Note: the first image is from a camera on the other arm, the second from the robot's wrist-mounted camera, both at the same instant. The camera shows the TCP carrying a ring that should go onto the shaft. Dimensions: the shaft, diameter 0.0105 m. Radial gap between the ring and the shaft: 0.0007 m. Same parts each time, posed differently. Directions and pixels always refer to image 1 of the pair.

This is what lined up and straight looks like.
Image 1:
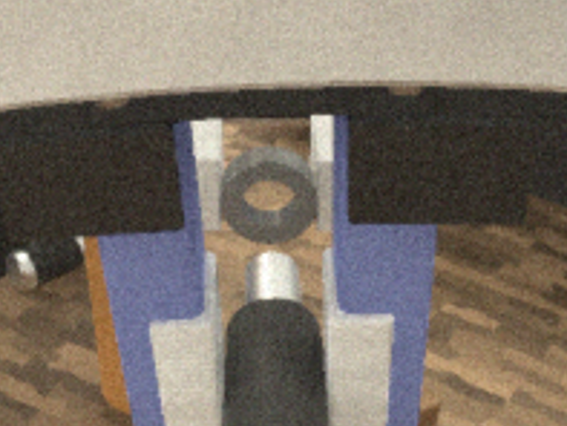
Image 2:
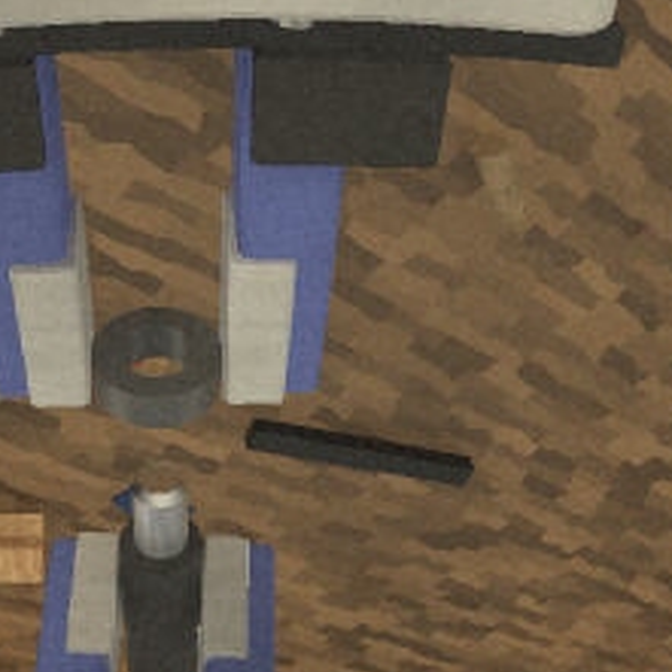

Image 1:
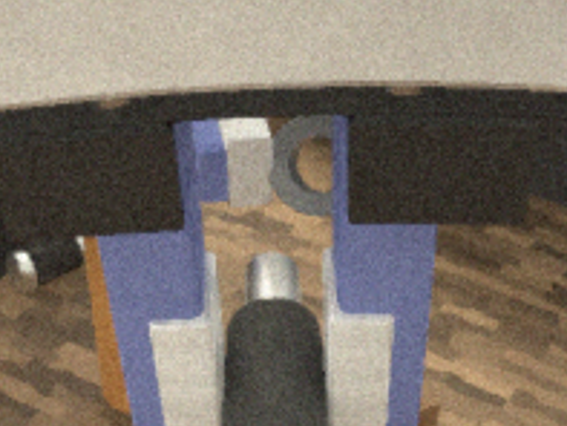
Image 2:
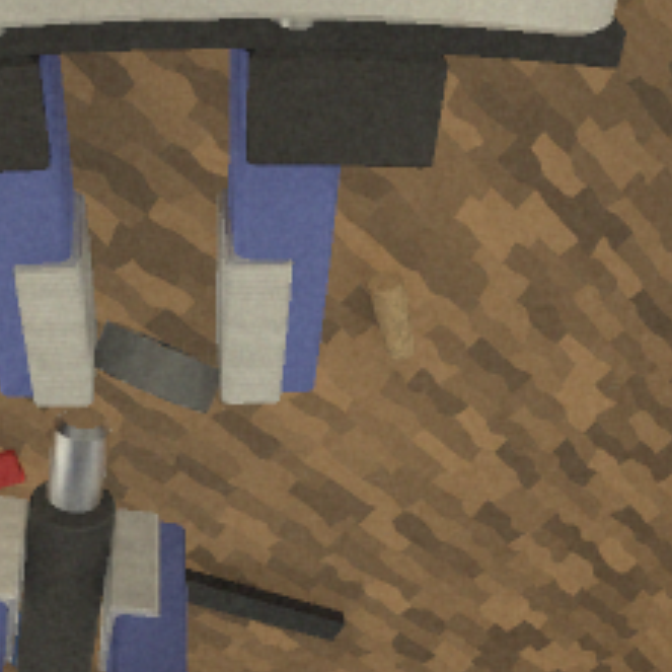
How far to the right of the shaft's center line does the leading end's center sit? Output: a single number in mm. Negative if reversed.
10.3
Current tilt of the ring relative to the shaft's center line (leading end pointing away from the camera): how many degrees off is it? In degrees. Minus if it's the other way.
-27
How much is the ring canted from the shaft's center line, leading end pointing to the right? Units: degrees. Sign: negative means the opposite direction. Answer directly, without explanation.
-15
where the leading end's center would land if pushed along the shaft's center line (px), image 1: (322, 208)
